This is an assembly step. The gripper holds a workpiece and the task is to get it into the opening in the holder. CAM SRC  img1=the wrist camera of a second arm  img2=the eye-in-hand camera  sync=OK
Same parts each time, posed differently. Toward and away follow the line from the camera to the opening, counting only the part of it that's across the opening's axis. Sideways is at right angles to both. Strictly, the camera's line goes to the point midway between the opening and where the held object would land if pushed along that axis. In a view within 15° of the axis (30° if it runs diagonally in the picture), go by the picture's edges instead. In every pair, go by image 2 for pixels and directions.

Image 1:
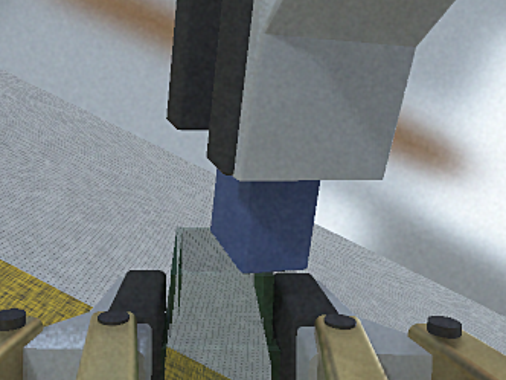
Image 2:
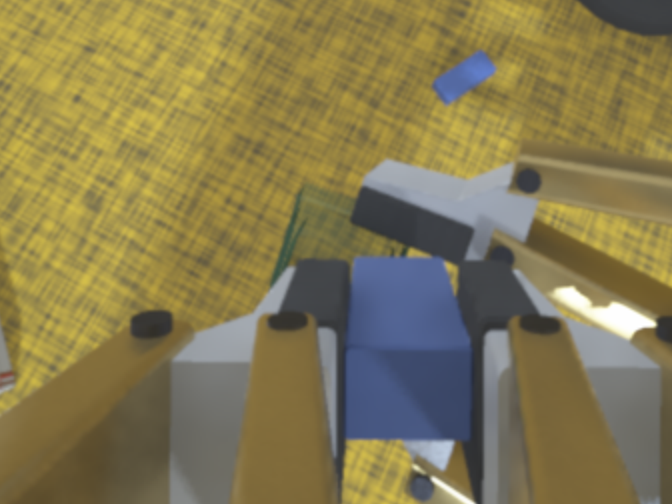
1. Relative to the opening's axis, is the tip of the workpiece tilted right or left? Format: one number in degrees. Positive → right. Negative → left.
-3
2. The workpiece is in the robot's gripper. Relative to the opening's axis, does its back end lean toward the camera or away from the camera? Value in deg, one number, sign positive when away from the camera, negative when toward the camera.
-4
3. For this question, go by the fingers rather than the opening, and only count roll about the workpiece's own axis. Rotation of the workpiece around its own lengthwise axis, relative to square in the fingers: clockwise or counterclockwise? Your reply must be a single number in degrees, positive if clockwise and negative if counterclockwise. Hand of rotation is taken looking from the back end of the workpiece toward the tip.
0
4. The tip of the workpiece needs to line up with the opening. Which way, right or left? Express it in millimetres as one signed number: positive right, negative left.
-12
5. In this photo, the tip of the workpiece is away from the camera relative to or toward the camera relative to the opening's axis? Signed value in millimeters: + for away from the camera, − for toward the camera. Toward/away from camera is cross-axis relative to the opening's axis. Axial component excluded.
-4
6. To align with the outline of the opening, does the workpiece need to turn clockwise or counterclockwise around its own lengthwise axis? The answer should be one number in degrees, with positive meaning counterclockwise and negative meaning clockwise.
-18

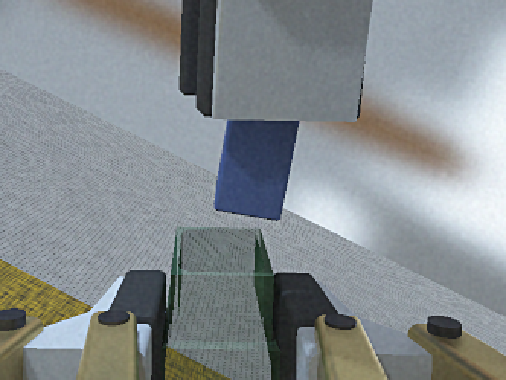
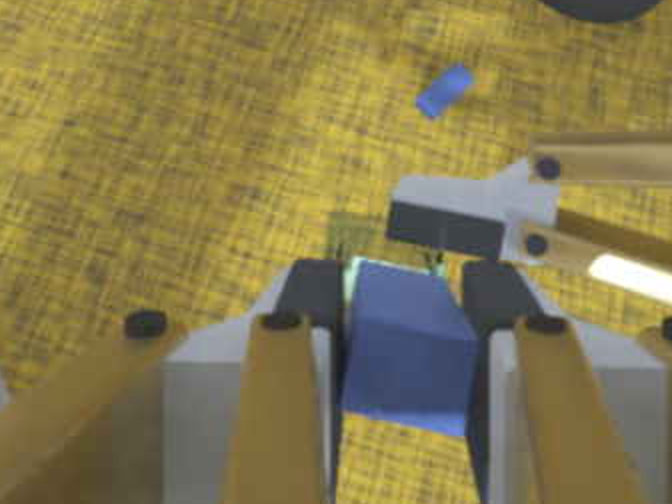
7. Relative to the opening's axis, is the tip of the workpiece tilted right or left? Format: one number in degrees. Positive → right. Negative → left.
-1
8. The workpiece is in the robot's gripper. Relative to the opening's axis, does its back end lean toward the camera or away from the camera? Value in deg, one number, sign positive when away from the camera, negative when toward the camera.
-8
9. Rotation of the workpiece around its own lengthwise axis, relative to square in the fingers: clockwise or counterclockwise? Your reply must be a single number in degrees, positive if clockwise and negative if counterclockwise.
12
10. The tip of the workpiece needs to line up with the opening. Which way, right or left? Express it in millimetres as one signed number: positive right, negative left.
-3
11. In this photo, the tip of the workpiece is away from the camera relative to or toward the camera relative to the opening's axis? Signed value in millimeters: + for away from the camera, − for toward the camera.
-4
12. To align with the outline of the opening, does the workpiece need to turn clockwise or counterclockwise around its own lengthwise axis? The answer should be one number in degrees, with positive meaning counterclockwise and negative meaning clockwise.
3

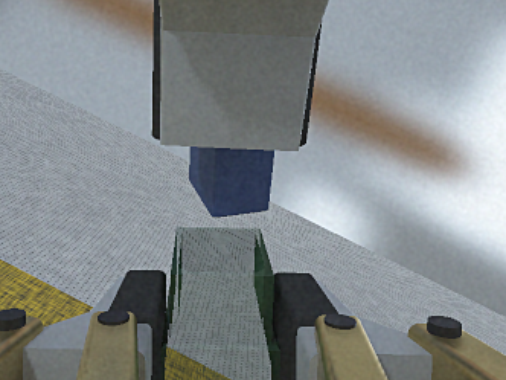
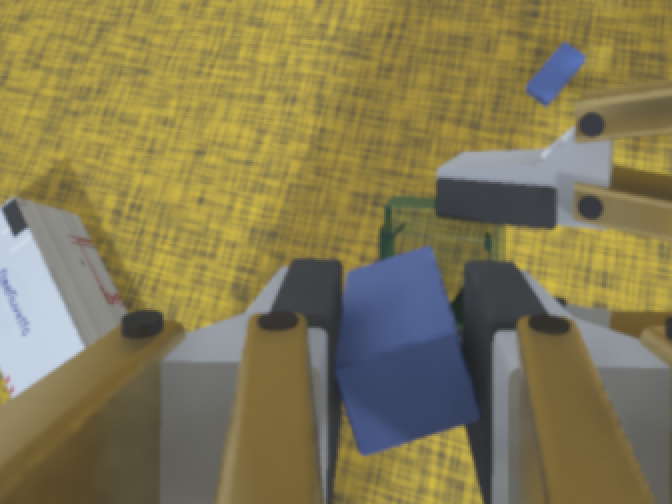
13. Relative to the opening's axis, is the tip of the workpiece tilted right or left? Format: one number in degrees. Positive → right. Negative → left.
-10
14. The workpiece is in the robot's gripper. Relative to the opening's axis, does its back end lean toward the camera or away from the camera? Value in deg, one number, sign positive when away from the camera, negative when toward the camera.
-6
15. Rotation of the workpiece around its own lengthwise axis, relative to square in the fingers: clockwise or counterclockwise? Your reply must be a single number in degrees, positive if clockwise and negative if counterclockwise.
-18
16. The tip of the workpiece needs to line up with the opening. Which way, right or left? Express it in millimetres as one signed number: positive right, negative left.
6
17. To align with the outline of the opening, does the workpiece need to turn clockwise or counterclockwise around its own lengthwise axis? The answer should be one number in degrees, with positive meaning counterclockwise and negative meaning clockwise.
-18
